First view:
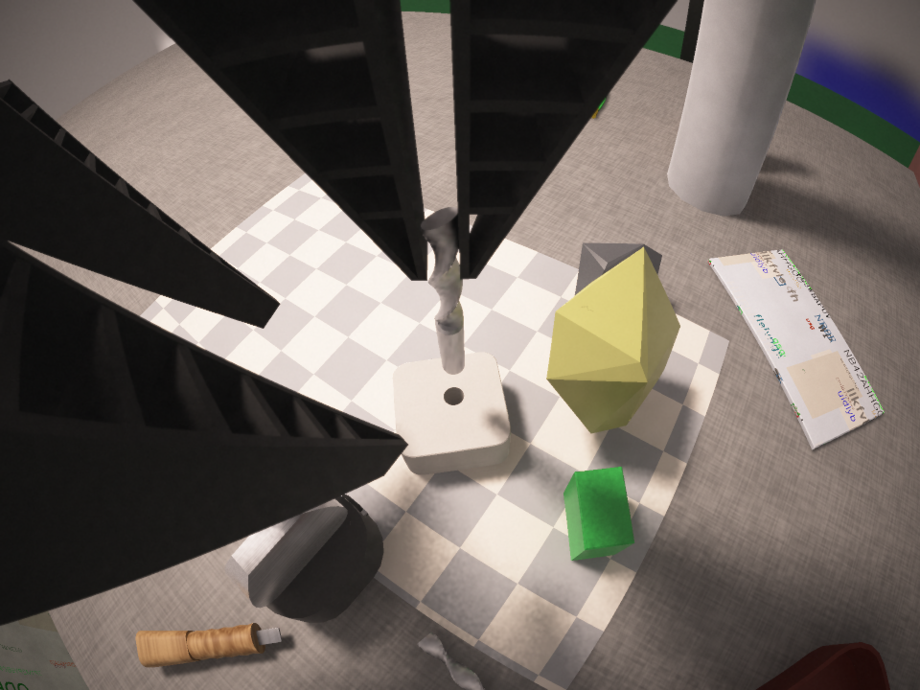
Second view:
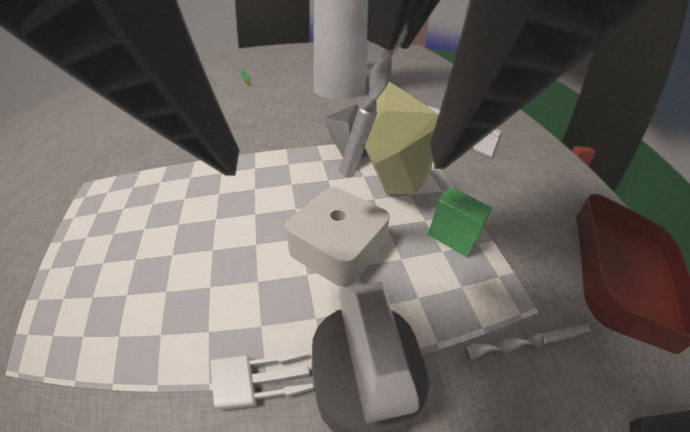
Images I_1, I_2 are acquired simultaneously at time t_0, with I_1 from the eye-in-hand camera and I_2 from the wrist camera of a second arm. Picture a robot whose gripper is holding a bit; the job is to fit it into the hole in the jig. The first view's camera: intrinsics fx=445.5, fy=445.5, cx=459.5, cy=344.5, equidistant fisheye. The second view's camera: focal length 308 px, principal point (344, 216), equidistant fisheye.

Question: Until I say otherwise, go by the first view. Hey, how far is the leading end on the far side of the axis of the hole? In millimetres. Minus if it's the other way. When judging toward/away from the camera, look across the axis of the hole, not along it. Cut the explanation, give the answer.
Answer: -3.3
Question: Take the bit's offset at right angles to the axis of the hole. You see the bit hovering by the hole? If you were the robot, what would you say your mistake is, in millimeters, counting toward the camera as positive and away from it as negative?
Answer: +3.3 mm
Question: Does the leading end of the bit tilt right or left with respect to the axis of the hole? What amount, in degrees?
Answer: left, 1 deg
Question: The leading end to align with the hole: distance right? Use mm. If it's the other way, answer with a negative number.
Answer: -1.9
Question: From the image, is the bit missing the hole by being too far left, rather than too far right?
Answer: No
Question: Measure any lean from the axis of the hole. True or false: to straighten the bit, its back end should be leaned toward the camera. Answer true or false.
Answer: false
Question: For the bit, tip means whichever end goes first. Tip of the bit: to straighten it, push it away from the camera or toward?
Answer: Toward
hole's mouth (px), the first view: (453, 396)
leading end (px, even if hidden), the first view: (453, 364)
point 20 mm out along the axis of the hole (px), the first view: (449, 372)
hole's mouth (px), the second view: (337, 215)
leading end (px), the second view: (346, 172)
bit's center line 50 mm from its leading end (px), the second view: (375, 88)
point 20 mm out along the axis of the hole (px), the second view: (338, 188)
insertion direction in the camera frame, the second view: [-0.04, 0.73, 0.68]
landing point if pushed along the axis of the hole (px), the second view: (344, 215)
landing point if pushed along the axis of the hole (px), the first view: (459, 402)
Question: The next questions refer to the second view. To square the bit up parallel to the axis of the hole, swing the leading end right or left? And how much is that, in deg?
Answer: right, 12 deg
